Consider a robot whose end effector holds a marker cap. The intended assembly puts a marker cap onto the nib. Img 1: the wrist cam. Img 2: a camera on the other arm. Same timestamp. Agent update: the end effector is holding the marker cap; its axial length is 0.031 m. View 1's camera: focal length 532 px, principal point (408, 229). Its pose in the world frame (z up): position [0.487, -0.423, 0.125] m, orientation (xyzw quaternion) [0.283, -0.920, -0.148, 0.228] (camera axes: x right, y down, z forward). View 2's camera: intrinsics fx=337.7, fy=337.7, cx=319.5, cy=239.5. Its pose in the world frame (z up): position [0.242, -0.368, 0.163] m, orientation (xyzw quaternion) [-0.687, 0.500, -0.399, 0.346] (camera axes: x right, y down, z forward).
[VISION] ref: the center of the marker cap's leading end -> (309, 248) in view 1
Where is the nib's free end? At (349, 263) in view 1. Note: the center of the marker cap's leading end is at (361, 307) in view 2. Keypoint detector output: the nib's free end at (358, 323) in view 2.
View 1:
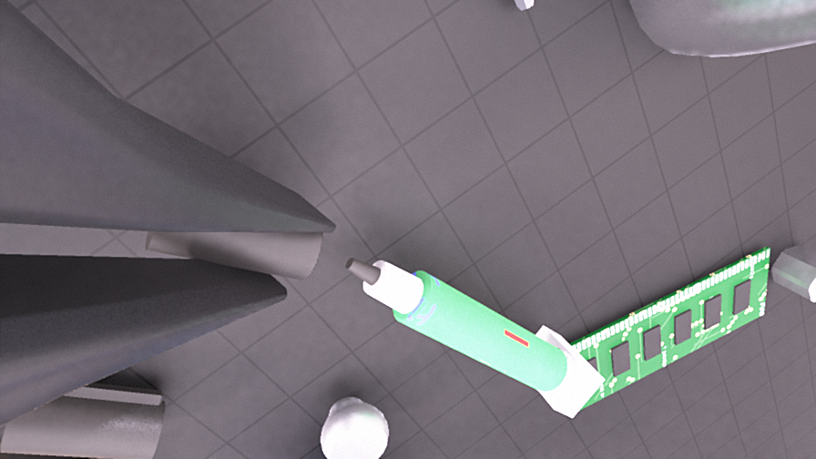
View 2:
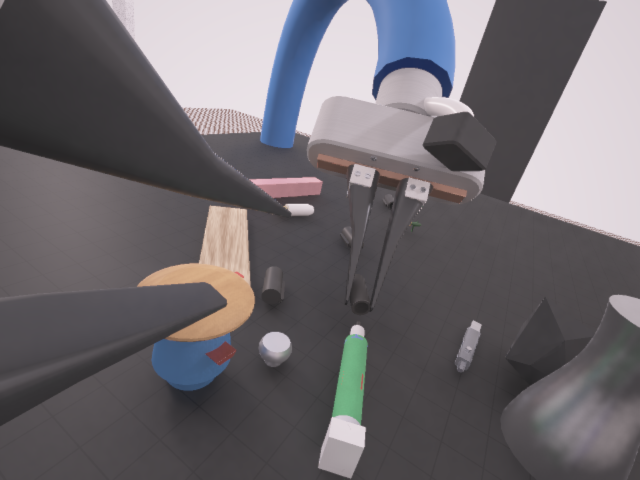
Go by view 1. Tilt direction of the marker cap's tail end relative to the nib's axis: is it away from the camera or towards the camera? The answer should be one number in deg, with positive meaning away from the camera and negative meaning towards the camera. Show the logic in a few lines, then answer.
Leading end at (309, 248)
10 mm back along its center line: (265, 237)
If it were straight, that would be at (269, 227)
The difference has a component of 0.3 px away from the camera
At about 1.47 px/mm, that's 0.3 / 1.47 = 0.2 mm
Its tail end leans asin(0.2 / 10) = 1° that way, so its leading end points towards the camera
Answer: 1
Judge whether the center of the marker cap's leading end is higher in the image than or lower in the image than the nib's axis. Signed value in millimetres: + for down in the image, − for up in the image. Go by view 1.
1.2
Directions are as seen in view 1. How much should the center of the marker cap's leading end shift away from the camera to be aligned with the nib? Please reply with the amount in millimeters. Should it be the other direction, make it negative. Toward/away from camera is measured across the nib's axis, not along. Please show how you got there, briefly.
View 1: leading end at (309, 248), nib at (349, 263)
View 2: leading end at (361, 307), nib at (358, 323)
Let g be the gap along the axis, d the offset away from view 1's camera, and s the offset downward in view 1
s ≈ 1.2 mm
In view 1 it looks 9.3 mm out along the axis: 0.89 g + 0.45 d = 9.3
In view 2 it looks 10.7 mm out along the axis: 0.62 g - 0.71 d + 0.34 s = 10.7
Solving: g = 12.3 mm, d = -3.7 mm
Answer: 3.7
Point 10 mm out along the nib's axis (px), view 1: (314, 244)
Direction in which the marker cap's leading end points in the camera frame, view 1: [0.84, 0.23, 0.50]
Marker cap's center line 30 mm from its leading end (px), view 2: (355, 282)
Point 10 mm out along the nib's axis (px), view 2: (359, 314)
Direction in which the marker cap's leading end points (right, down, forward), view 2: [0.04, 0.50, -0.86]
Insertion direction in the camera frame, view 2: [-0.18, 0.41, -0.89]
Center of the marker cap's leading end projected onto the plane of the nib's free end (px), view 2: (360, 318)
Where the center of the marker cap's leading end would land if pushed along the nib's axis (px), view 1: (353, 271)
